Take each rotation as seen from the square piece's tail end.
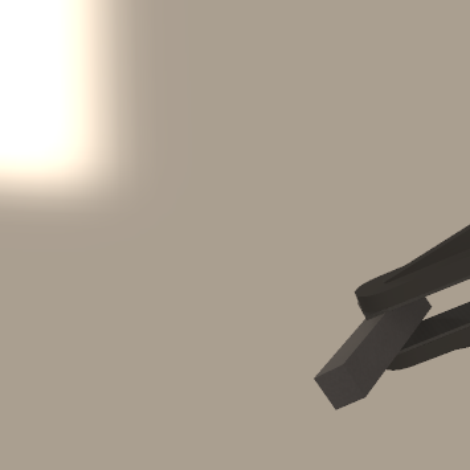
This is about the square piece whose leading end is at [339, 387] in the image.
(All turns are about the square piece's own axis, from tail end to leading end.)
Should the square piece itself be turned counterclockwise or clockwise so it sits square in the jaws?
counterclockwise

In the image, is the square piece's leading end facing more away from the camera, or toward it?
toward
